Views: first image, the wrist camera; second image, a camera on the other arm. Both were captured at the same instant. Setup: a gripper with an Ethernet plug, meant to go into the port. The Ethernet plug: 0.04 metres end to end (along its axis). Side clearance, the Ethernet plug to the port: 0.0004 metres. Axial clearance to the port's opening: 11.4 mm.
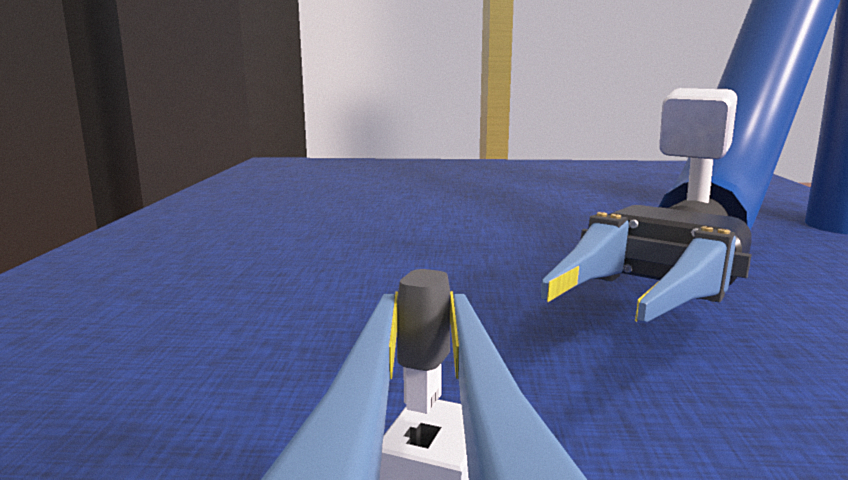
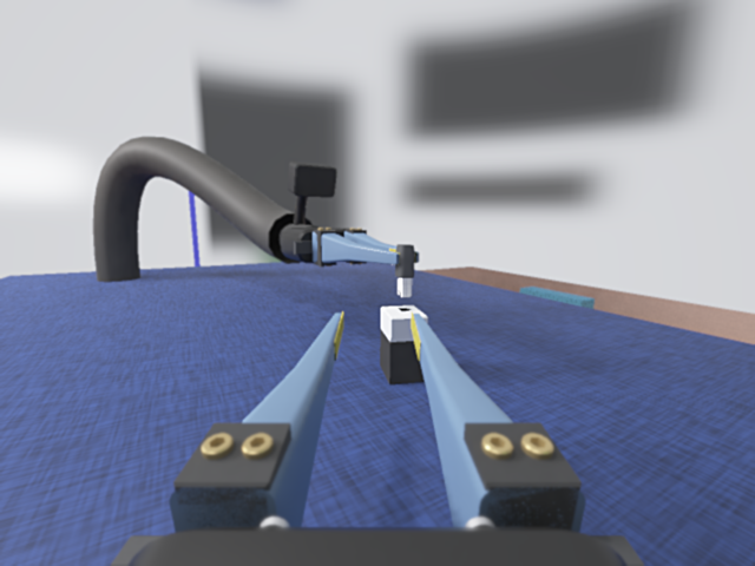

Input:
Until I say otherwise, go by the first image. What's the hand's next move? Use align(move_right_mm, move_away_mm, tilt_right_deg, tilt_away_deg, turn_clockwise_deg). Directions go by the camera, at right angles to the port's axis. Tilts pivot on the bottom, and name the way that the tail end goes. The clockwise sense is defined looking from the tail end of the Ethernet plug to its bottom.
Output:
align(0.1, 0.2, 0, 0, 0)
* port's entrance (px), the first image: (424, 435)
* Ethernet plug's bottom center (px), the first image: (424, 402)
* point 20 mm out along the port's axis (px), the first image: (424, 376)
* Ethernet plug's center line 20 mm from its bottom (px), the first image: (424, 342)
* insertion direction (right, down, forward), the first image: [0.00, 0.96, 0.28]
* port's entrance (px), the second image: (403, 309)
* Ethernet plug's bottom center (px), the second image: (404, 295)
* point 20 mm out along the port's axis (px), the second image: (404, 284)
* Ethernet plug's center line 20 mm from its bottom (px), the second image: (404, 270)
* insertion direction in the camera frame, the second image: [-0.01, 0.98, 0.18]
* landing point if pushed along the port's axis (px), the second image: (403, 309)
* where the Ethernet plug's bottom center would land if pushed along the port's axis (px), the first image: (424, 435)
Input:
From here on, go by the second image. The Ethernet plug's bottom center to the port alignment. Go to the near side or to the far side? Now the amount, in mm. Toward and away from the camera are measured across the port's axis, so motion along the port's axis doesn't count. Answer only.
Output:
0.2 mm to the near side
